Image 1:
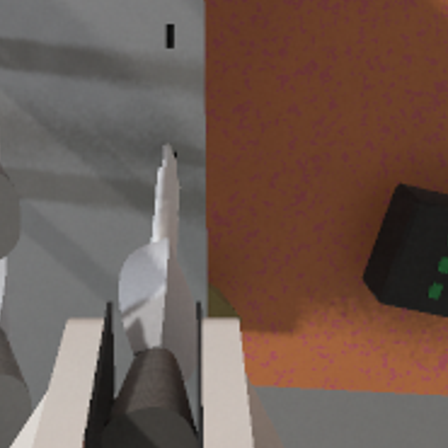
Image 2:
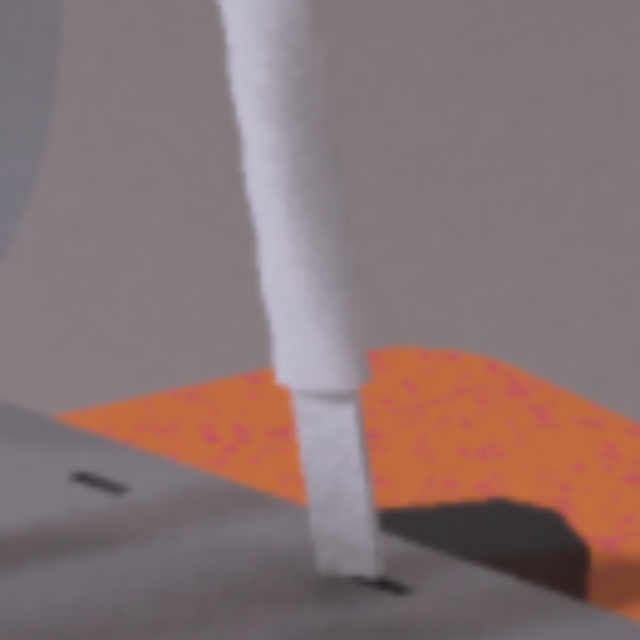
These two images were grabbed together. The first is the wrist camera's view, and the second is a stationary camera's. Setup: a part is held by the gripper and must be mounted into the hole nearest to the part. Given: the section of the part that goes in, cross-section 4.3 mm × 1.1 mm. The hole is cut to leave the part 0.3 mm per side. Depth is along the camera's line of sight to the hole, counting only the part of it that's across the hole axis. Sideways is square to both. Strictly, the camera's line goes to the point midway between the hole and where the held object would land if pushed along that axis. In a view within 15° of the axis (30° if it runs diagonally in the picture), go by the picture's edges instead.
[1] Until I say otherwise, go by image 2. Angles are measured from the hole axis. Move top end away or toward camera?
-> away
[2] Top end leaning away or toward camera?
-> toward
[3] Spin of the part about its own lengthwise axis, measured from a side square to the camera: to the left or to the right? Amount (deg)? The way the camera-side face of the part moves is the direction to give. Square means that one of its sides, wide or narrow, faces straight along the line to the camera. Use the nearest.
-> Hard to tell from this view: probably between 49° left and 14° left. I'd look again from closer, or from another side.
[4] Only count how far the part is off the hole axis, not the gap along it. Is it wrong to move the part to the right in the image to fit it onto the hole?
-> No
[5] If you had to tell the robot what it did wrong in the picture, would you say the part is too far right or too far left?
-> I'd say it's too far left.
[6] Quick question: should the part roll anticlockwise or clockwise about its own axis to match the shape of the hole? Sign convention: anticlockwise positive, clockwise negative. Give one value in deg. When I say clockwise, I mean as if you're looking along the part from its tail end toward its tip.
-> -21
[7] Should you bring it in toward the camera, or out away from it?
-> In toward the camera
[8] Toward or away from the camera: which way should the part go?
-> Toward the camera
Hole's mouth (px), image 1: x=172, y=162
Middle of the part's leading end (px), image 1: x=170, y=153
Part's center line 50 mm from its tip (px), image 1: x=162, y=277
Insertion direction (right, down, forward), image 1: [-0.18, -0.24, 0.96]
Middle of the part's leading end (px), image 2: x=351, y=571
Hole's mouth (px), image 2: x=381, y=583
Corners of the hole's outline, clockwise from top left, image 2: x=344, y=577, x=362, y=570, x=418, y=590, x=399, y=596
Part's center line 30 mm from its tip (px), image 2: x=290, y=148
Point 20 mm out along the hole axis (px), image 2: x=386, y=283
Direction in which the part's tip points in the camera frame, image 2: [0.15, 0.82, 0.56]
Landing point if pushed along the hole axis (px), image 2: x=351, y=576
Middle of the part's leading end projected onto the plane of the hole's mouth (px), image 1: x=170, y=152
